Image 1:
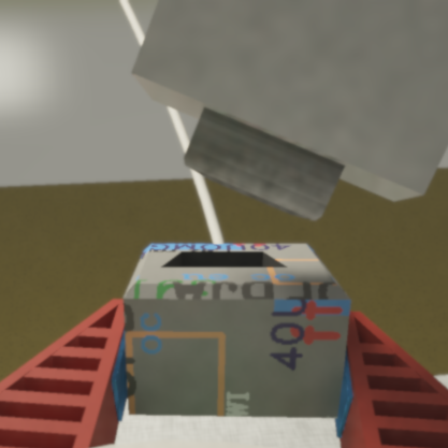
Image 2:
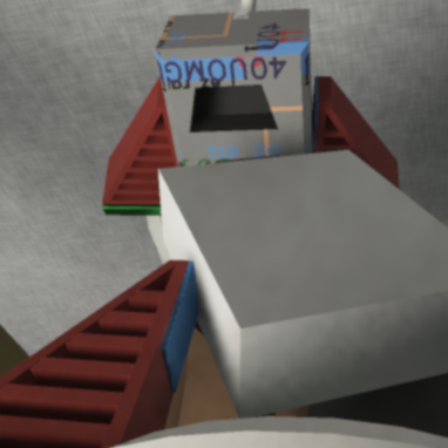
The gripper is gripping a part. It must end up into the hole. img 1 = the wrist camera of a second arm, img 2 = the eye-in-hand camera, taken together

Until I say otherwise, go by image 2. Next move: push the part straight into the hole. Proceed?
Not yet. Swing the part's tail end 20° to the left and 15° away from the viewer, pivoting on its tip. Roll it 7° anticlockwise, as seen from its tail end. Move the part 7.4 mm to the left and 12.0 mm toward the viewer. Then push it straight in.
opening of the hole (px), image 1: [223, 259]
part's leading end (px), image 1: [249, 195]
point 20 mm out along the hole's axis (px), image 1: [224, 161]
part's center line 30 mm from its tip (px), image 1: [322, 28]
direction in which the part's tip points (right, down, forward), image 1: [-0.39, 0.90, 0.20]
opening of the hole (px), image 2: [230, 109]
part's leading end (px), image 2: [246, 179]
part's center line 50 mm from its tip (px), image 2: [317, 270]
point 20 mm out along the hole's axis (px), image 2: [223, 147]
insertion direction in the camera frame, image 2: [0.05, -0.68, 0.73]
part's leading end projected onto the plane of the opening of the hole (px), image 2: [250, 150]
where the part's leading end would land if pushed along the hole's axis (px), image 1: [247, 276]

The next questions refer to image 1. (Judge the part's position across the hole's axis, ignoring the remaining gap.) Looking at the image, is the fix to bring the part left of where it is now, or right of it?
The fix is to bring it left.

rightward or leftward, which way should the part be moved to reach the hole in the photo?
leftward
